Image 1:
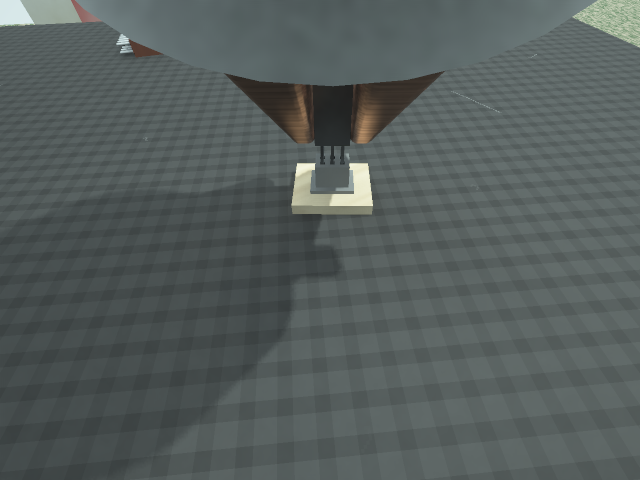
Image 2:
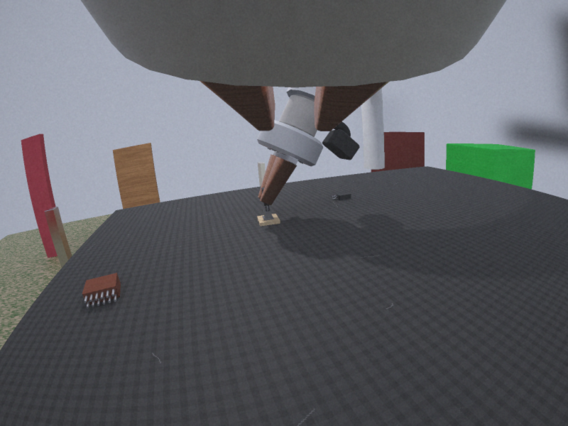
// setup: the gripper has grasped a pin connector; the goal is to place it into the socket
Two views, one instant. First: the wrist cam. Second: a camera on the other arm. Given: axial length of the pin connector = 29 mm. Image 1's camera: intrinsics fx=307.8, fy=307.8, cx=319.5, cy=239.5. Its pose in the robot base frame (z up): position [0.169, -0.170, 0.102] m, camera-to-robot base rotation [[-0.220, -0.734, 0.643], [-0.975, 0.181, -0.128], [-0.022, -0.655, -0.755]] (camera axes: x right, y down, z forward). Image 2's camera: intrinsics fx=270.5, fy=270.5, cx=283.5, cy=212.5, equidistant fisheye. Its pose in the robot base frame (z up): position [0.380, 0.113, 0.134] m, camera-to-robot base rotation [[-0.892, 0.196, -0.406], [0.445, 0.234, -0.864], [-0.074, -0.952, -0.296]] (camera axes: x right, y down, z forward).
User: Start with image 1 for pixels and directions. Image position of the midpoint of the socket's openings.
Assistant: (332, 160)

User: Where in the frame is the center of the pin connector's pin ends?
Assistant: (332, 159)

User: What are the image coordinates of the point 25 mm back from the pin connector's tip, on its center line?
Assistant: (332, 87)

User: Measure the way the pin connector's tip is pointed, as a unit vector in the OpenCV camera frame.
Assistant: [0.02, 0.66, 0.76]

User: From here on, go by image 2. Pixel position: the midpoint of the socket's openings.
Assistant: (267, 210)

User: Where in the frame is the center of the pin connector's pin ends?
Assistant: (267, 210)

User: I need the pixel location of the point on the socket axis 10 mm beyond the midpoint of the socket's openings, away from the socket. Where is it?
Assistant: (266, 202)

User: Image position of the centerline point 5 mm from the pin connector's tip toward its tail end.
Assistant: (266, 206)

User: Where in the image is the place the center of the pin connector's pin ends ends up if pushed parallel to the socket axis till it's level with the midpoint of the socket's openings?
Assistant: (267, 210)

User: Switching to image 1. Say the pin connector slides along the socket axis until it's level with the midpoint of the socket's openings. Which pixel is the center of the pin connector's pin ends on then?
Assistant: (332, 160)
